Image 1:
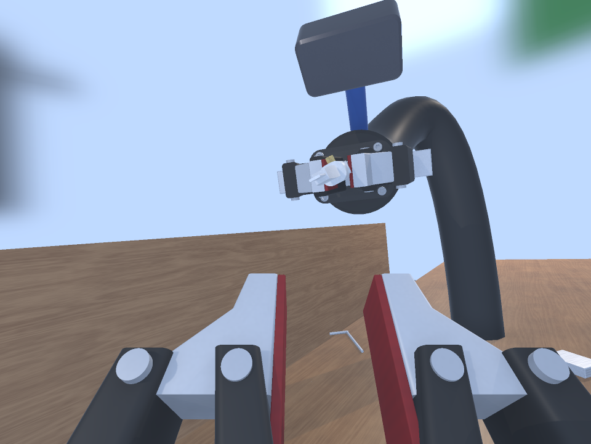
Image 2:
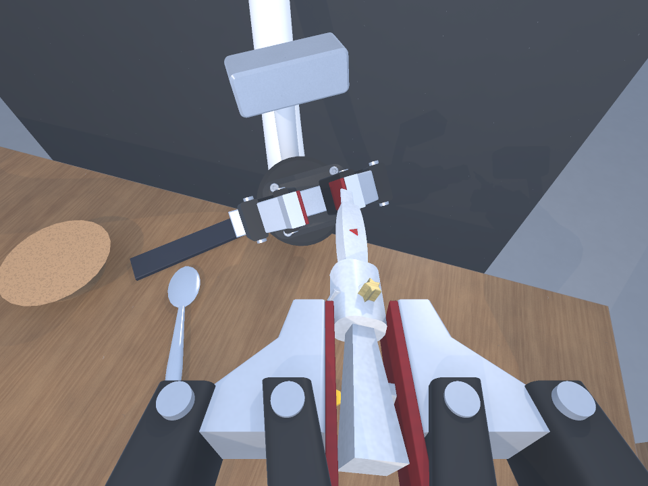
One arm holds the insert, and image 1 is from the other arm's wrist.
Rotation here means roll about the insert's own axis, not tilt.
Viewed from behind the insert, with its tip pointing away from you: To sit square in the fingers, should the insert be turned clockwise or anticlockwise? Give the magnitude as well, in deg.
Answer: 20° anticlockwise
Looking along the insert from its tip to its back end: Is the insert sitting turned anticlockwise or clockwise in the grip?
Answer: anticlockwise
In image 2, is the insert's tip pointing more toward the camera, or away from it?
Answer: away
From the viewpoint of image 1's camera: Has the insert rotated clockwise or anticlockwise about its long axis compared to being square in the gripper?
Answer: anticlockwise
